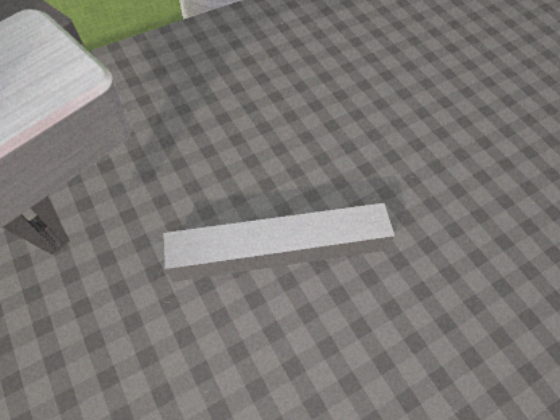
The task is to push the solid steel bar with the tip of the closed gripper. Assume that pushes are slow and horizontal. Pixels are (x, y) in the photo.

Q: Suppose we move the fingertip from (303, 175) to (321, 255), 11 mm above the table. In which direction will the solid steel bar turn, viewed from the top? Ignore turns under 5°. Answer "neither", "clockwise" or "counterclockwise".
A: clockwise

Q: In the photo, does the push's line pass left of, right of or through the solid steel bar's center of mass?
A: Right of it

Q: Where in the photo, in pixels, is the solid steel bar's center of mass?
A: (279, 242)

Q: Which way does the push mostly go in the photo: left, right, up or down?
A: down
